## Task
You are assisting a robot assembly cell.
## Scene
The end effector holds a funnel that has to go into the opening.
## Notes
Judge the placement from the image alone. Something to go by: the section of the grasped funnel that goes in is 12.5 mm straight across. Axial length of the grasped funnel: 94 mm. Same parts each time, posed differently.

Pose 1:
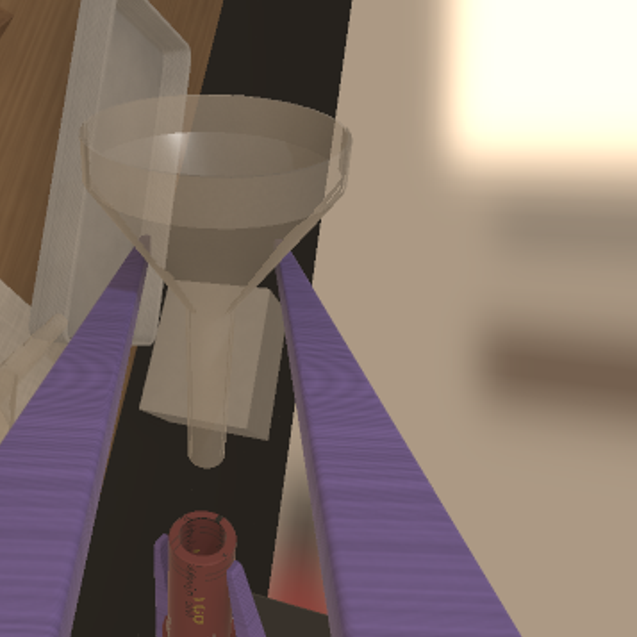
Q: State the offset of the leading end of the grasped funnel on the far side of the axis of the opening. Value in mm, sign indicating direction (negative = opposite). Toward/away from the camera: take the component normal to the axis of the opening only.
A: -0.3

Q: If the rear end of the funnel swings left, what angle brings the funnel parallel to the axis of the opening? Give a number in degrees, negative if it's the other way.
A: 0

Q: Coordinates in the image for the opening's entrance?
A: [202, 536]

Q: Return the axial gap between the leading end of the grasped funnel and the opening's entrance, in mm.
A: 29.0 mm

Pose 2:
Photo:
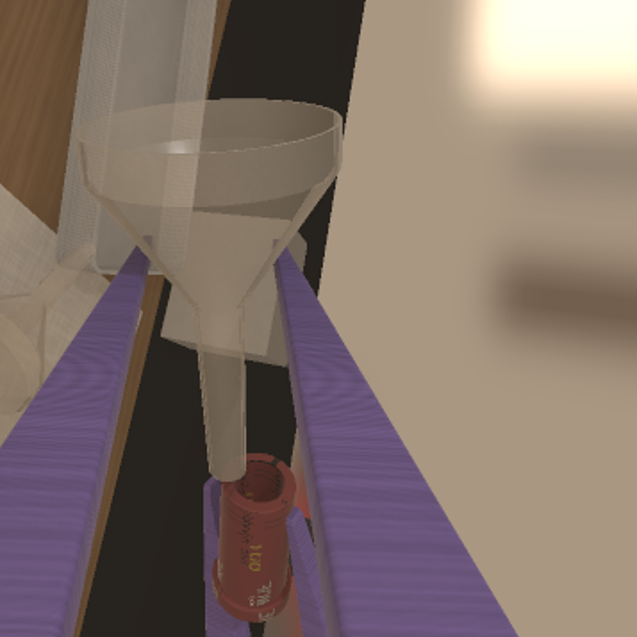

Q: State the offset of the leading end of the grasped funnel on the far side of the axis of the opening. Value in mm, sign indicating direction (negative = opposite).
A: 2.1

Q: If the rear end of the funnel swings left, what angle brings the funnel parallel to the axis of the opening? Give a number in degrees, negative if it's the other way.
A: -5

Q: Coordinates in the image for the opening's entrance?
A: [258, 480]

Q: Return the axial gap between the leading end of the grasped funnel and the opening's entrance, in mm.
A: 1.0 mm

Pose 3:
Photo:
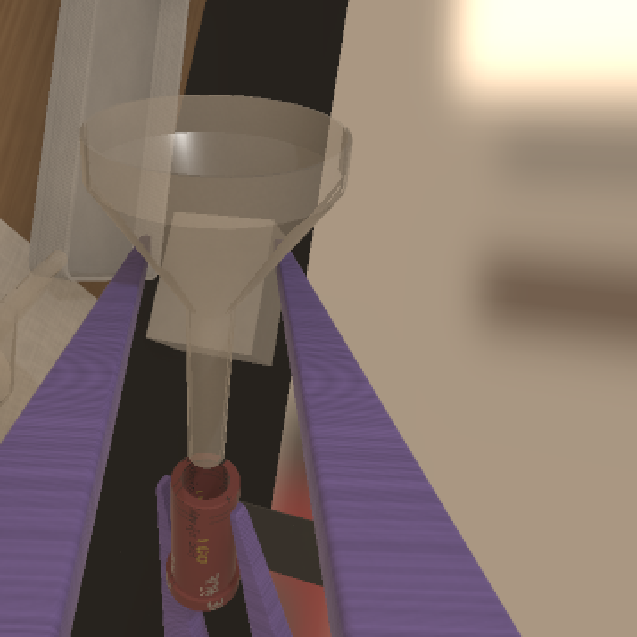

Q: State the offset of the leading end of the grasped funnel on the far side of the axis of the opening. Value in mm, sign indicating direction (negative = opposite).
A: 0.0

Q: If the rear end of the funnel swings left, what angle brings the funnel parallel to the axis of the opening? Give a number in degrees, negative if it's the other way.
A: 0

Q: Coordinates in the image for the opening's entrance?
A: [205, 478]

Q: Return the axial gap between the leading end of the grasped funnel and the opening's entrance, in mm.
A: 9.3 mm

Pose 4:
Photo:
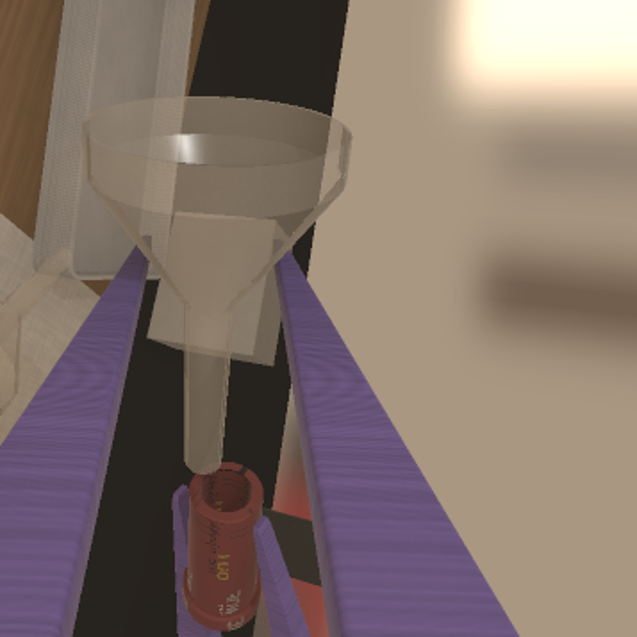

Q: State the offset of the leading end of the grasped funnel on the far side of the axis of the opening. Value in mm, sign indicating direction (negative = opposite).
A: 6.8

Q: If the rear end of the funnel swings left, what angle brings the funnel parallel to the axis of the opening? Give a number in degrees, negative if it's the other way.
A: 1

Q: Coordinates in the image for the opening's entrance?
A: [226, 489]

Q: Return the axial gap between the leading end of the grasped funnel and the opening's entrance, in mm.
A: 2.9 mm

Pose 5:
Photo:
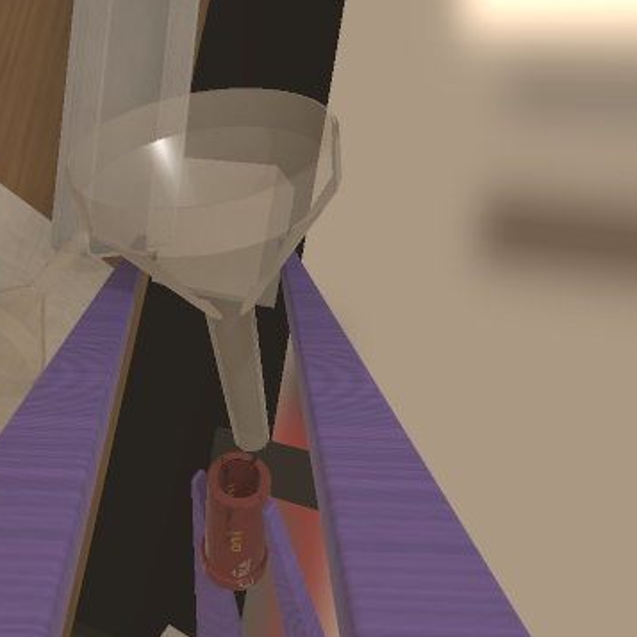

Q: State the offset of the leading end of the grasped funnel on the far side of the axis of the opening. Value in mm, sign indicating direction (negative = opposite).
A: -3.0

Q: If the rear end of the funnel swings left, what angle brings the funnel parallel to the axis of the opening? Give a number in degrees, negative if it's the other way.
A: -10

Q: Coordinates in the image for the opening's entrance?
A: [239, 477]

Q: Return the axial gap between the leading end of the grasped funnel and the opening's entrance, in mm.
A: 22.1 mm

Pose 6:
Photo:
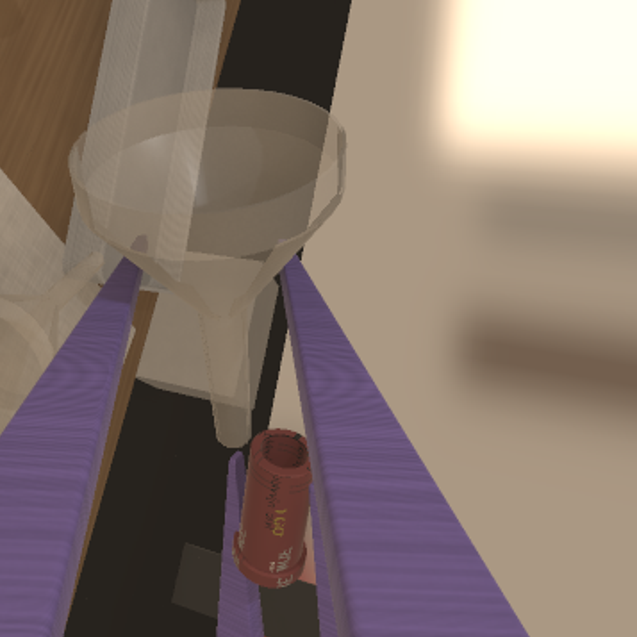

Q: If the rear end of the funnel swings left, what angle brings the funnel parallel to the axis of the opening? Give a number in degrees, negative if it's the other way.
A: -7

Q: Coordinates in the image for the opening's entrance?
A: [284, 450]

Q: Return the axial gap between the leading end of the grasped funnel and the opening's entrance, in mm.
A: 4.0 mm

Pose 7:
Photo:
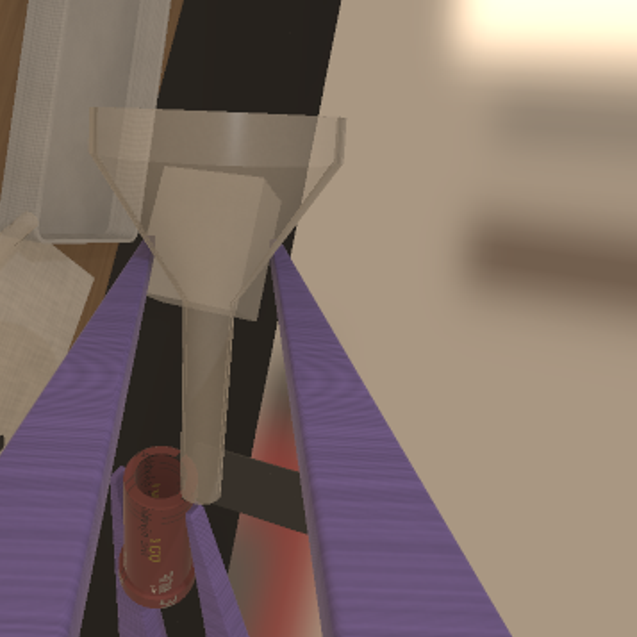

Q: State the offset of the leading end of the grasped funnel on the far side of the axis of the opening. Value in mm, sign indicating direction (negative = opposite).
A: -7.8

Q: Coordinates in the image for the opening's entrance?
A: [160, 475]

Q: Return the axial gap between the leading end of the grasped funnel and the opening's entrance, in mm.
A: 4.3 mm

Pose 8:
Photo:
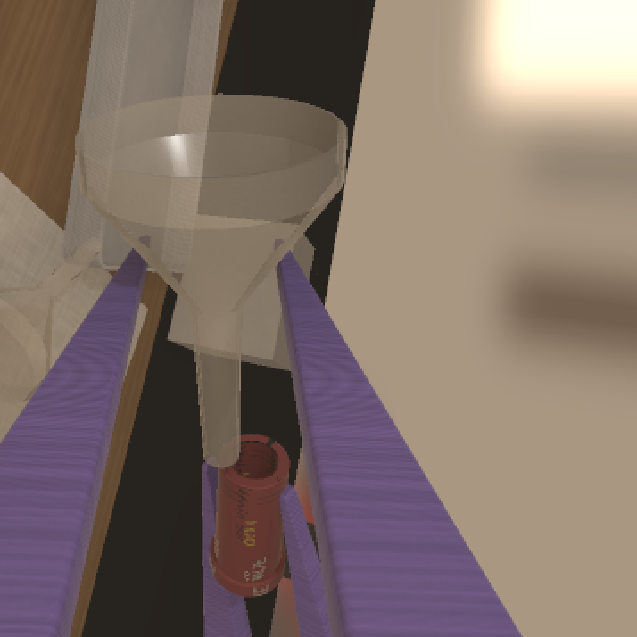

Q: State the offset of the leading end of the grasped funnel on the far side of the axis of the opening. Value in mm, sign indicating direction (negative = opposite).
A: 0.6

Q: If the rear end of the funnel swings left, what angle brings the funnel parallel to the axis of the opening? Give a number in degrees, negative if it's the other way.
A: -3

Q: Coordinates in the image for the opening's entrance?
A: [254, 459]

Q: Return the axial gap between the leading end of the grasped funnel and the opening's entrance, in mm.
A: 0.4 mm
